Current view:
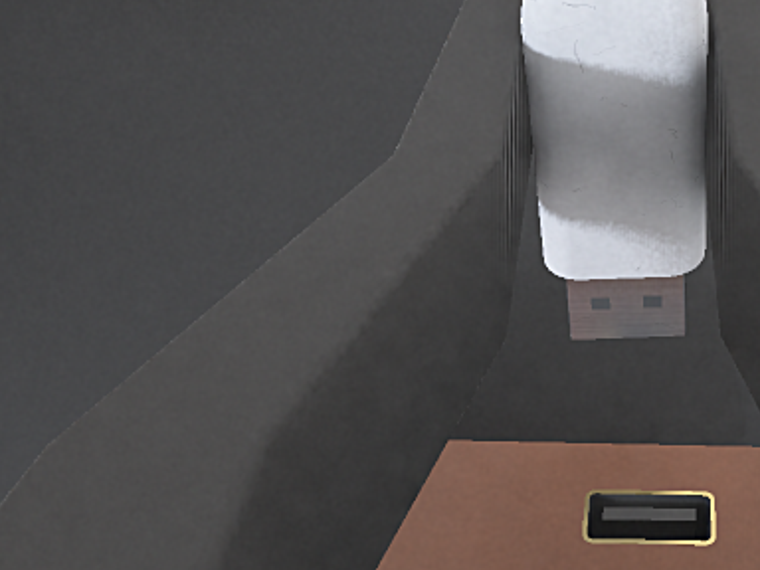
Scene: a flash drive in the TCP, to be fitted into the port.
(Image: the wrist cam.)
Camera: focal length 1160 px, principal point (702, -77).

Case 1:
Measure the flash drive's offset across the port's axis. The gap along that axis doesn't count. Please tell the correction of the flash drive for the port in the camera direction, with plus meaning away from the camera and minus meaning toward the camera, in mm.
-12 mm

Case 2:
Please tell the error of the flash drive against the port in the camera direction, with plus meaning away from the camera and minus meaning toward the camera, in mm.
+12 mm

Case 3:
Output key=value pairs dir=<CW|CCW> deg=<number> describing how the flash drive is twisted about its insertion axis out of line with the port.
dir=CCW deg=2

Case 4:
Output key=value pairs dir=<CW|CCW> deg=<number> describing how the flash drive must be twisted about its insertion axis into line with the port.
dir=CW deg=2

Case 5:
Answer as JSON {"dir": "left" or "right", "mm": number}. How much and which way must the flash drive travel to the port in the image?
{"dir": "right", "mm": 3}

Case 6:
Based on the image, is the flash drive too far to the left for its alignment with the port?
Yes

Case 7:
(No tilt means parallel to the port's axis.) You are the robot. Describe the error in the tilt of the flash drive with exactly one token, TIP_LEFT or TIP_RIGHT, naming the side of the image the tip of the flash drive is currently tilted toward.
TIP_RIGHT

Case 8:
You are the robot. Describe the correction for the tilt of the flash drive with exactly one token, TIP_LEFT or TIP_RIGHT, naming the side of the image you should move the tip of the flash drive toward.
TIP_LEFT

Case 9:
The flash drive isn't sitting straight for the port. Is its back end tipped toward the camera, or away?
Toward

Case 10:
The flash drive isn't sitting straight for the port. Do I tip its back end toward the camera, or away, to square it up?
Away
